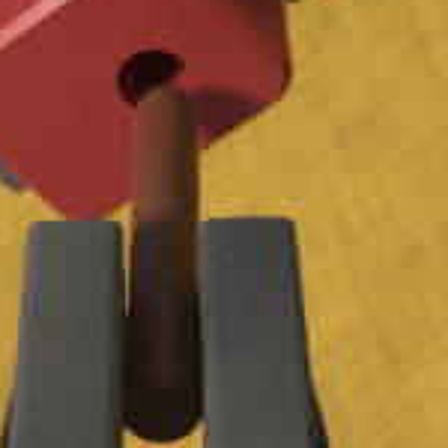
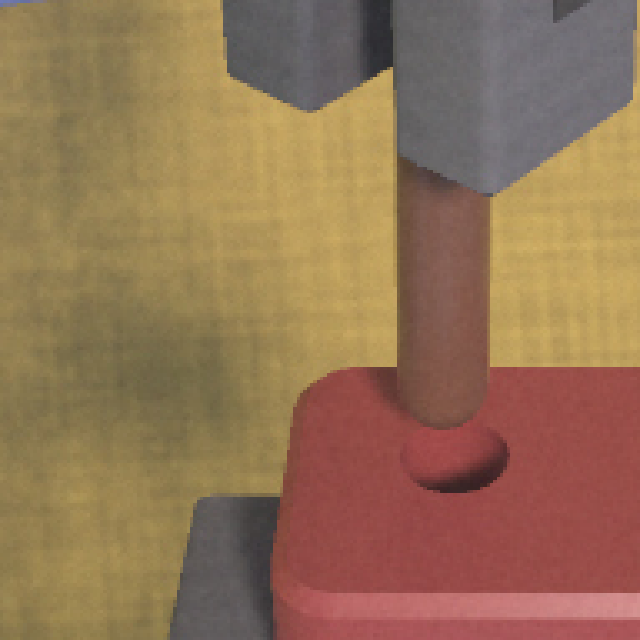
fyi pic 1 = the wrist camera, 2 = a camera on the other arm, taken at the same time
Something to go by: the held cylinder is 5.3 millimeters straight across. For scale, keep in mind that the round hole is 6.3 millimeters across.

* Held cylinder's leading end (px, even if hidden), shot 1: (167, 98)
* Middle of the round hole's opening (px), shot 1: (153, 81)
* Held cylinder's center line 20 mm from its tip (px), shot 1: (164, 267)
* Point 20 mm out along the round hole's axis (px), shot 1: (154, 246)
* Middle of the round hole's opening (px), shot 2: (454, 455)
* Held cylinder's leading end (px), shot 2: (442, 417)
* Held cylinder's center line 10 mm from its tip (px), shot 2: (443, 277)
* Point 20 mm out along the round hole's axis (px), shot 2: (450, 164)
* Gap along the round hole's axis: 2.0 mm
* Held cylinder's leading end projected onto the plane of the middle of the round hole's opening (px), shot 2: (443, 444)
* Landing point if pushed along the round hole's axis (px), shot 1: (167, 83)
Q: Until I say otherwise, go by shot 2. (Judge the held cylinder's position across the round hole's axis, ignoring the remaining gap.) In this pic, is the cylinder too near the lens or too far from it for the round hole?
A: Too far
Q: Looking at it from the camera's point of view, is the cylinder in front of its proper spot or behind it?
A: behind
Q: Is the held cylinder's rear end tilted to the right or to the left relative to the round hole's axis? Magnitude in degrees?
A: 1° right
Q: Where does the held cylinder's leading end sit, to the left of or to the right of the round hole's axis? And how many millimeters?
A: 0.7 mm left
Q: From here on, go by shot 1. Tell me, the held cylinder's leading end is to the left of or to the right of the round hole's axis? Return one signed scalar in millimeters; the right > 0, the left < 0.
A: 1.1
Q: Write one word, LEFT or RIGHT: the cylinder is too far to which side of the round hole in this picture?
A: RIGHT
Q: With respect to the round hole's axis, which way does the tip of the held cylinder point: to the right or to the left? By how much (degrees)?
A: 1° right
